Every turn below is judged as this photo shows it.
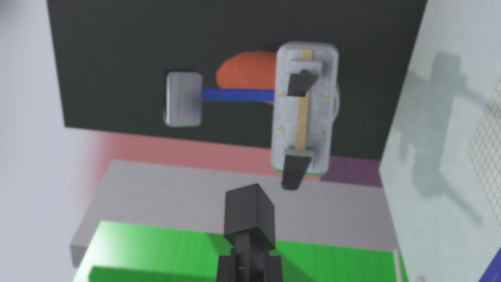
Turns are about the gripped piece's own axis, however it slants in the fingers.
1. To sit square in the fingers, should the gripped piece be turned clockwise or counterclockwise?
Clockwise
